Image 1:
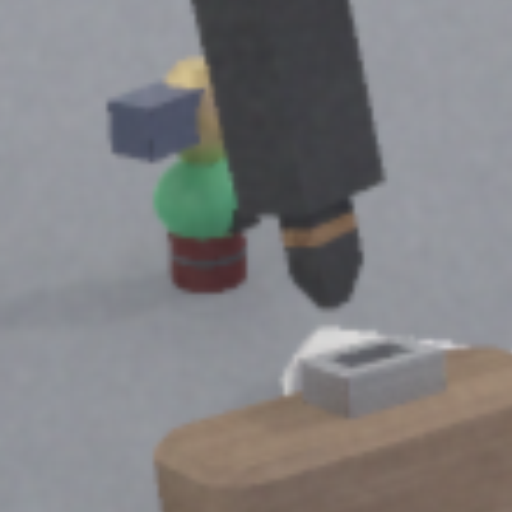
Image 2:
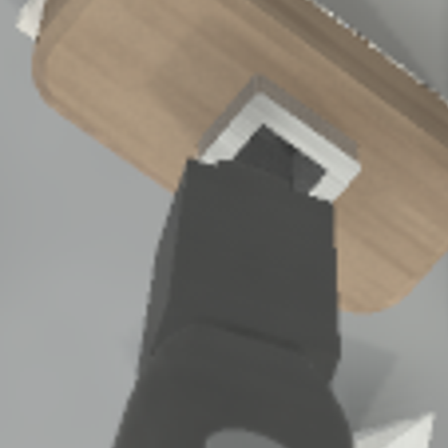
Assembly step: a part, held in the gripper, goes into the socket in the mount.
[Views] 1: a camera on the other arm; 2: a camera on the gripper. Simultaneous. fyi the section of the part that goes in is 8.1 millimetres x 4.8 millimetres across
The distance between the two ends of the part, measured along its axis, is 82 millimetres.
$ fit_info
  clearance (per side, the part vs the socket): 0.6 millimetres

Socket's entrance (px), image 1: [370, 354]
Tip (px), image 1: [334, 305]
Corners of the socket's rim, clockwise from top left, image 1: [325, 359], [388, 341], [415, 350], [351, 368]
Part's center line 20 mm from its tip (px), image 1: [301, 143]
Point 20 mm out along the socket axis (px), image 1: [352, 194]
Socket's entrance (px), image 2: [278, 166]
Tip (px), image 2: [247, 175]
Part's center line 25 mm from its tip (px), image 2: [241, 277]
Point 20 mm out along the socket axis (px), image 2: [283, 255]
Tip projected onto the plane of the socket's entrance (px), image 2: [247, 145]
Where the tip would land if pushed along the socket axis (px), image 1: [341, 363]
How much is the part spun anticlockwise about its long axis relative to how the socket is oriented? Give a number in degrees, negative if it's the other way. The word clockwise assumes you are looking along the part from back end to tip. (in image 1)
20.4
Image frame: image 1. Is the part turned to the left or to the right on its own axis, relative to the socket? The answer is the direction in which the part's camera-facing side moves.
Right
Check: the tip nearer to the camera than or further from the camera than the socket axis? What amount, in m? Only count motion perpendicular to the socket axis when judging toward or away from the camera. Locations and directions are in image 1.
0.0023 m nearer
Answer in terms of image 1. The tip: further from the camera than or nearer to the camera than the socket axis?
Nearer
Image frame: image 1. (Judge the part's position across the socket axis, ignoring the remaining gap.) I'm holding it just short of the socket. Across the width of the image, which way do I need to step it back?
To the right.
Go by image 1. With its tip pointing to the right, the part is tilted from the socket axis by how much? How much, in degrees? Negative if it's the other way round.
4.3
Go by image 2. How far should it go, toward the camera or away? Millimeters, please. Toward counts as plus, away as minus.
-2.7 mm
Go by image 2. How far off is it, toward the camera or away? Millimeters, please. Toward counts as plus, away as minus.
+2.7 mm
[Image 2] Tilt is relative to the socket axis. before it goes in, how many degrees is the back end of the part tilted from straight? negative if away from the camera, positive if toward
+4.0°
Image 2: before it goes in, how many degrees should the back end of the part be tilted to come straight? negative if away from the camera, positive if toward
-4.0°
